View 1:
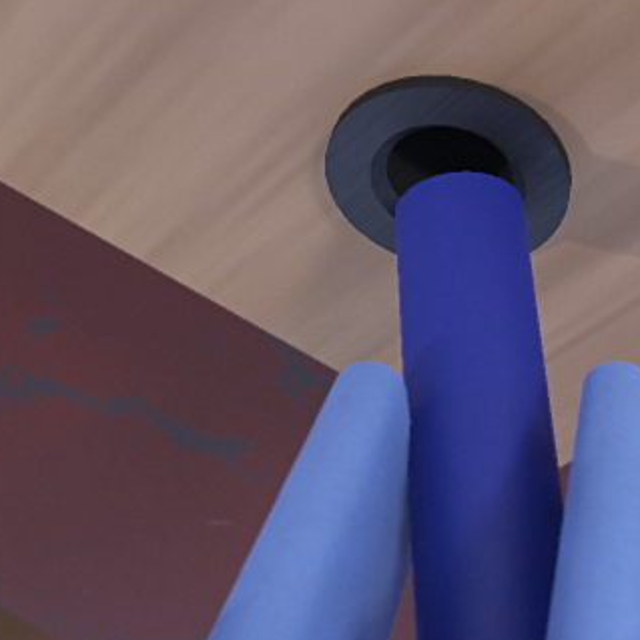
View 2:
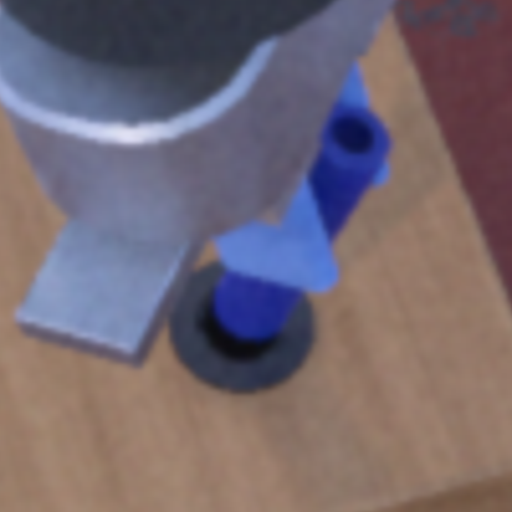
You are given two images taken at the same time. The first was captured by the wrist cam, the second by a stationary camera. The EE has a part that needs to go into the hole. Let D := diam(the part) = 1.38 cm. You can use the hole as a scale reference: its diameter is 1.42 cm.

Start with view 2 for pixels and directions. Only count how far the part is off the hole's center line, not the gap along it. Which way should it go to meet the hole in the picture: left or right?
Left
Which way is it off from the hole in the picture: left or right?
Right
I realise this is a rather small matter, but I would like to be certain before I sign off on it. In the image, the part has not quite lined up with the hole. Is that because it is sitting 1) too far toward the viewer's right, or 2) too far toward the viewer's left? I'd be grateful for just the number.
1
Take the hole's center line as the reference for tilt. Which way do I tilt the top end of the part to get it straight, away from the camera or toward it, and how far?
Toward the camera, 7 degrees
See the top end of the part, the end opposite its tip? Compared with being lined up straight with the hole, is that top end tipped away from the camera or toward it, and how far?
Away from the camera, 7 degrees.
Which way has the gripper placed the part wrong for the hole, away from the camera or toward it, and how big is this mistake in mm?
Away from the camera, 2 mm.
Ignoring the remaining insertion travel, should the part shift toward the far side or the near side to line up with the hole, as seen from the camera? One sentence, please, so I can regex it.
It should shift toward the near side.
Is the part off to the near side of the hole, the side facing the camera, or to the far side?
far
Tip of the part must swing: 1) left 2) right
2
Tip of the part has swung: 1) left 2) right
1
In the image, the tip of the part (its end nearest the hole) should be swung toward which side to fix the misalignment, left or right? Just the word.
right
